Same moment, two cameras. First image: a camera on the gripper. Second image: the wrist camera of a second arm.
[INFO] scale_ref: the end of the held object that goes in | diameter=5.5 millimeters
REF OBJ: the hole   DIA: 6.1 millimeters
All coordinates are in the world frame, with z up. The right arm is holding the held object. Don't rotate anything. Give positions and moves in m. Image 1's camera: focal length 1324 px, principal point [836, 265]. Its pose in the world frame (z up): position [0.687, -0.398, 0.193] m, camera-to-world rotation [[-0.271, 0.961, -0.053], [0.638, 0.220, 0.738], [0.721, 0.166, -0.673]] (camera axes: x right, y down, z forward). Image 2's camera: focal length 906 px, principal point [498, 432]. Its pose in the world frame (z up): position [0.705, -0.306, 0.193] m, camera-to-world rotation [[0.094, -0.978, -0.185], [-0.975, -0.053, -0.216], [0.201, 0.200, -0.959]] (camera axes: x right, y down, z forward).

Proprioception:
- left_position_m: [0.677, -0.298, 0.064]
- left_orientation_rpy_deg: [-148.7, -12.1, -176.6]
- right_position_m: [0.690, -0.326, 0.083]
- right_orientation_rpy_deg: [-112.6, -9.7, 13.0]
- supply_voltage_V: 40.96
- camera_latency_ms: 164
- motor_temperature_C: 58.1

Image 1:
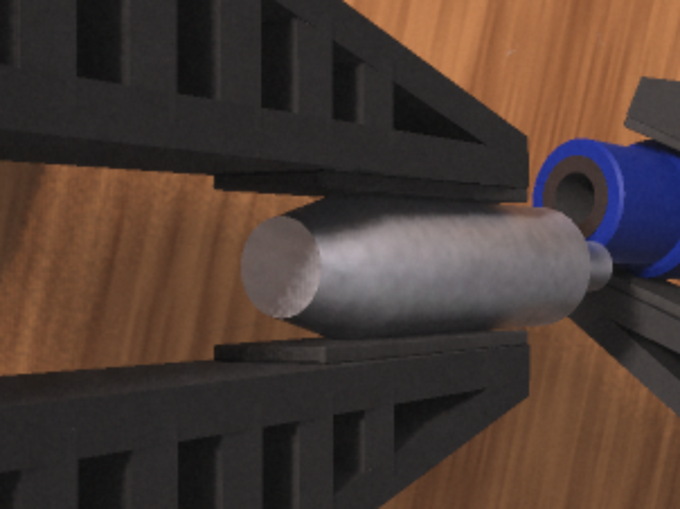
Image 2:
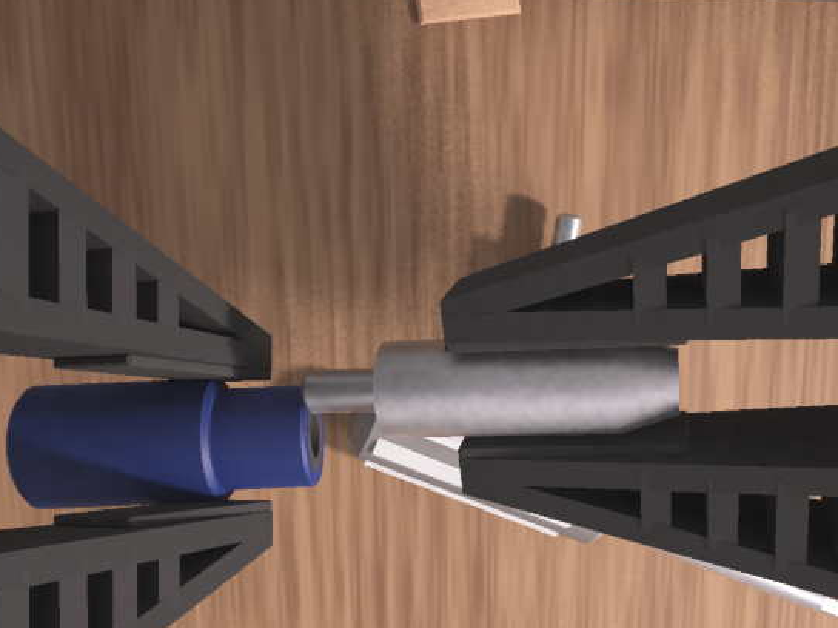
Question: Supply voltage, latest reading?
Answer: 40.96 V

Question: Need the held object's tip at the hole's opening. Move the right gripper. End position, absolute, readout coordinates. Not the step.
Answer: [0.683, -0.327, 0.078]
